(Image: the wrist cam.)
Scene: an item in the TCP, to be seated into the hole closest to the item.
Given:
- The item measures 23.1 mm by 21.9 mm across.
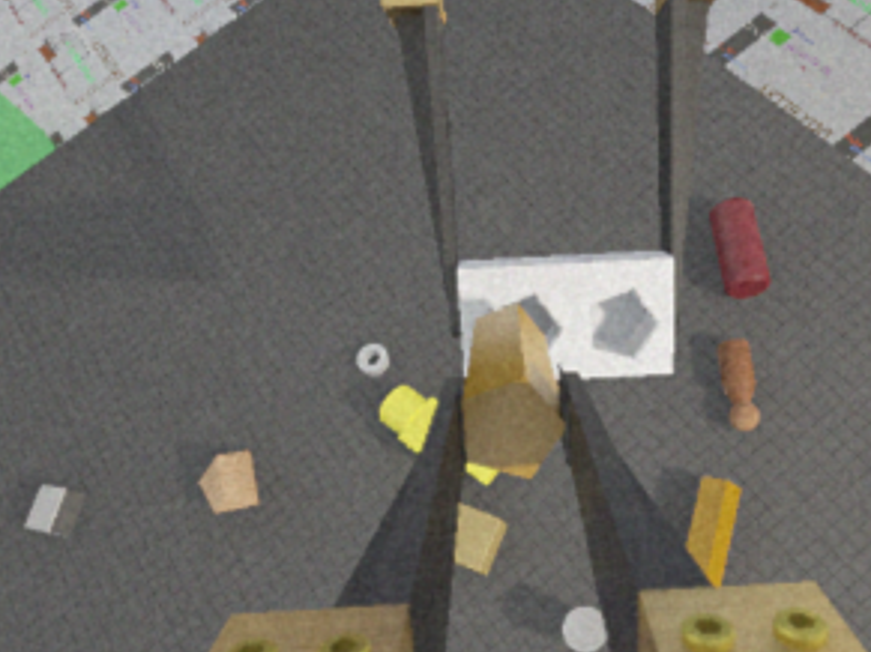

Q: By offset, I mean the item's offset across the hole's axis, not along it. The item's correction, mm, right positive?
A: 6 mm
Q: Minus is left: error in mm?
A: -6 mm
